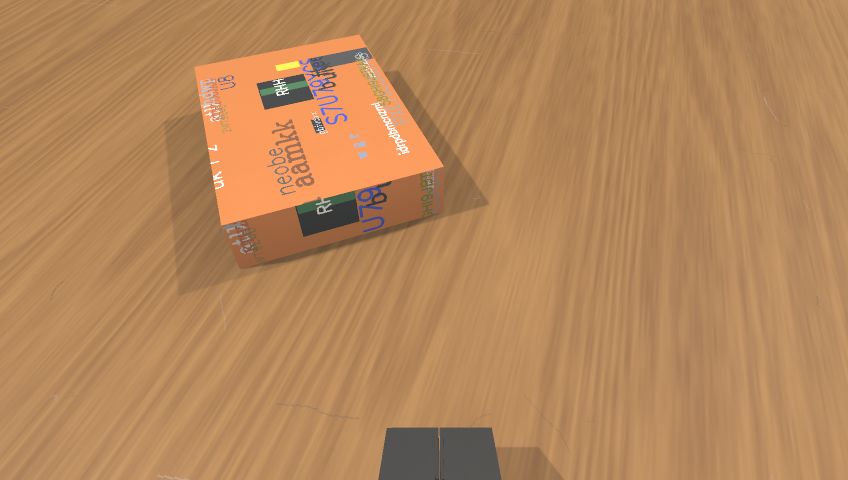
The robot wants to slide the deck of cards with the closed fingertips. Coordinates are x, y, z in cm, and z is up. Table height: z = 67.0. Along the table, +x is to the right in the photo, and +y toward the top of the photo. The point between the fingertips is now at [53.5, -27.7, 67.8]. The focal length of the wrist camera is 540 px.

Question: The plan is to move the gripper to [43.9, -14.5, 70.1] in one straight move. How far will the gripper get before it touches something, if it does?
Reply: About 7.3 cm

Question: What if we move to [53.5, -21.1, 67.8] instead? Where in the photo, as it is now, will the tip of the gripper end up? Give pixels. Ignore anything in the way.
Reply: [434, 221]

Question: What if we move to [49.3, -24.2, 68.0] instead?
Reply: [263, 309]
